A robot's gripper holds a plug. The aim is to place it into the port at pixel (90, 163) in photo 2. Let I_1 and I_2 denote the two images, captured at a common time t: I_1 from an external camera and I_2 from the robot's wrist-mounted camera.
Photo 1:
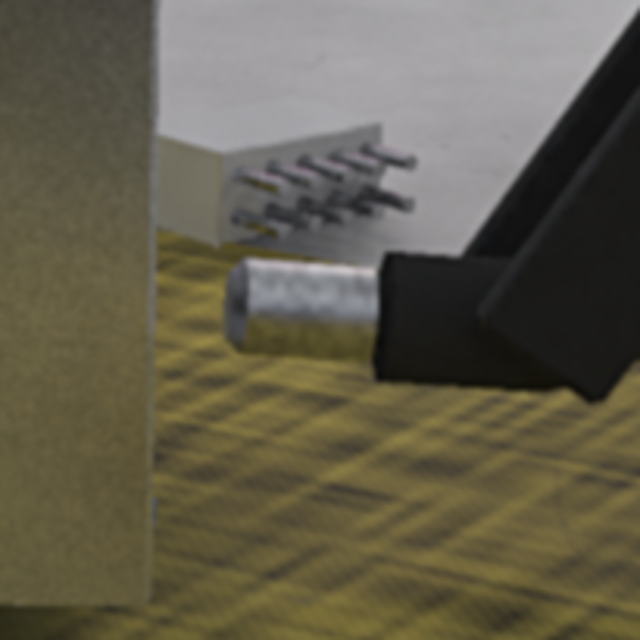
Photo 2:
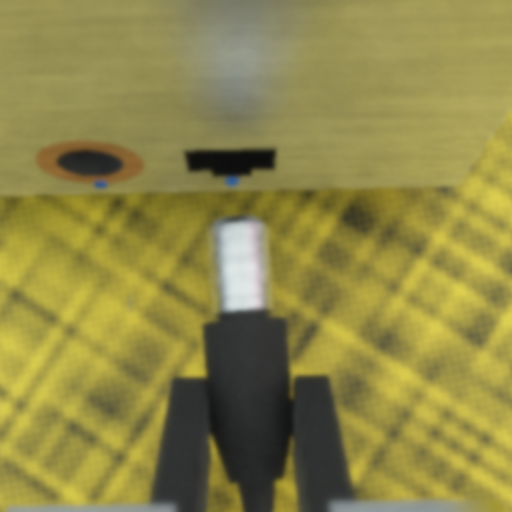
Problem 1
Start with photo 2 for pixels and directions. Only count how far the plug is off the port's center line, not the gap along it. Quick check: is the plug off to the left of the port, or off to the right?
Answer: It's off to the right.

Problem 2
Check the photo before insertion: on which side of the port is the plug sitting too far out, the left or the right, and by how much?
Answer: The right, 19.9 mm

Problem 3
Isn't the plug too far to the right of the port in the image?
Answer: Yes

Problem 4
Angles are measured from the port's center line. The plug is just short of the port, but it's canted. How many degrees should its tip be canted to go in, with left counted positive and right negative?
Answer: -4°

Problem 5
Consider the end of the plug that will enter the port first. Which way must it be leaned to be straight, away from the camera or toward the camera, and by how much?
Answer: Away from the camera, 4°
